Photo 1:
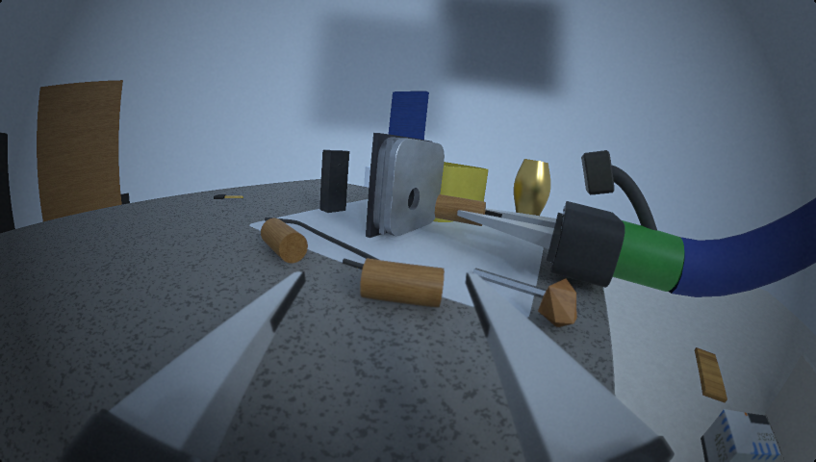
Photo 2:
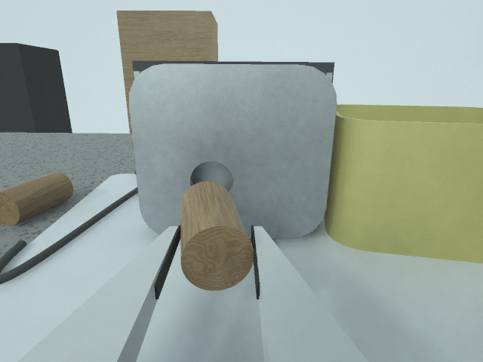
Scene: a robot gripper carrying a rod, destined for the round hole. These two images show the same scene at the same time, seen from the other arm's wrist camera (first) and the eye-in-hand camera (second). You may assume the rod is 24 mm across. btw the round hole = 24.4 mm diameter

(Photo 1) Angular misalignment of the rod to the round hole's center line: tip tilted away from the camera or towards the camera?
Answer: Towards
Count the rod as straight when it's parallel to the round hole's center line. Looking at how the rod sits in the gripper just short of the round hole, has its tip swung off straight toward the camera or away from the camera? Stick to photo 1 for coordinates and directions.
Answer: Its tip has swung 10° toward the camera.
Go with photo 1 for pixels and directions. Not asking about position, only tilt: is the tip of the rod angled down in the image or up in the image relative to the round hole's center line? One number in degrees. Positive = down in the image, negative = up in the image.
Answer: 2
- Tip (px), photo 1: [438, 206]
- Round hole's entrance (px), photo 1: [414, 199]
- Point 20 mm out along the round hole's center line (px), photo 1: [431, 202]
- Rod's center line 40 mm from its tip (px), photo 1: [477, 213]
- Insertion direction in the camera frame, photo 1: [-0.85, -0.23, 0.47]
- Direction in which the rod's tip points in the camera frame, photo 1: [-0.93, -0.19, 0.32]
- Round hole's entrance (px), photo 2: [211, 182]
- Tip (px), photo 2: [206, 205]
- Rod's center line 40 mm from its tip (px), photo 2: [216, 249]
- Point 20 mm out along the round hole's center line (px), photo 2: [208, 195]
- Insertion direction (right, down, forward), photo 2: [-0.01, -0.31, 0.95]
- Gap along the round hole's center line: 28.3 mm
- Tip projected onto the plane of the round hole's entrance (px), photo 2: [211, 185]
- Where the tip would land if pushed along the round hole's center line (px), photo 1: [413, 201]
